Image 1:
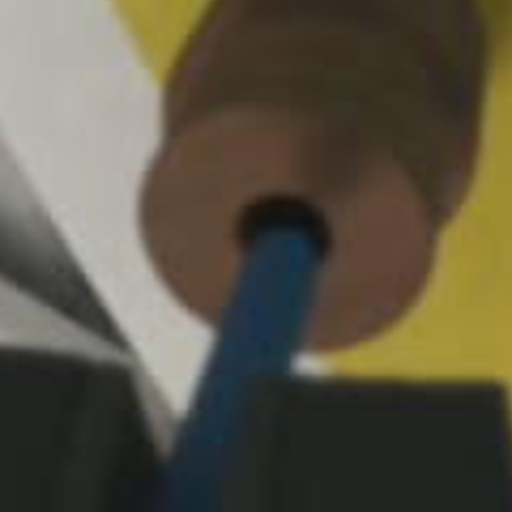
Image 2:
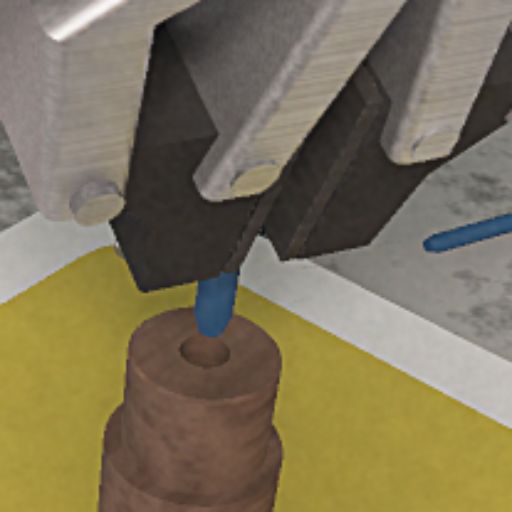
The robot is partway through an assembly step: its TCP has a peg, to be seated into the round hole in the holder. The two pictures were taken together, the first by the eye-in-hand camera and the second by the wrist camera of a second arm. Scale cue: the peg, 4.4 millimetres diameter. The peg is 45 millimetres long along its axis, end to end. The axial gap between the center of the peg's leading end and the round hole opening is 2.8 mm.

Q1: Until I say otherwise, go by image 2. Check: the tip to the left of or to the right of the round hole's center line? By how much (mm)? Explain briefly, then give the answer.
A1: Tip at [210, 328], round hole at [205, 351]
Gap along the axis ≈ 2.8 mm
Pushed straight in, it lands at [208, 347]
Its miss has a component of 2.6 px to the right
Scale that way ≈ 8.67 px/mm
Offset = 2.6 / 8.67 = 0.3 mm
So: Right, 0.3 mm
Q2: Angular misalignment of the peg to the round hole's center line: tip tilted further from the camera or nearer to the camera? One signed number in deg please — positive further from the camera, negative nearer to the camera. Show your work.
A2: Tip at [210, 328]
10 mm back along its center line: [220, 262]
If it were straight, that would be at [220, 258]
The difference has a component of 3.6 px nearer to the camera
At about 5.17 px/mm, that's 3.6 / 5.17 = 0.7 mm
Its tail end leans asin(0.7 / 10) = 4° that way, so its tip points further from the camera
So: 4
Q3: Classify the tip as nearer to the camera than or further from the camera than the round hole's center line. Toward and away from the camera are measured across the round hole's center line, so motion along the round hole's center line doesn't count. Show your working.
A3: Image 2: tip at [210, 328], round hole at [205, 351]
Image 1: tip at [287, 251], round hole at [283, 235]
Let g be the gap along the axis, d the offset away from image 2's camera, and s the offset to the right in image 2
s ≈ 0.3 mm
In image 2 it looks 2.7 mm out along the axis: 0.78 g + 0.63 d = 2.7
In image 1 it looks 0.8 mm out along the axis: 0.51 g - 0.84 d + 0.18 s = 0.8
Solving: g = 2.8 mm, d = 0.8 mm
So: Further
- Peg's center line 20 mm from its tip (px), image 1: [212, 476]
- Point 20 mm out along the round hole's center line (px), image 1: [217, 429]
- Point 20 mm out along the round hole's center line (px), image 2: [223, 208]
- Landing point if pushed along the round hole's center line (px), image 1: [294, 228]
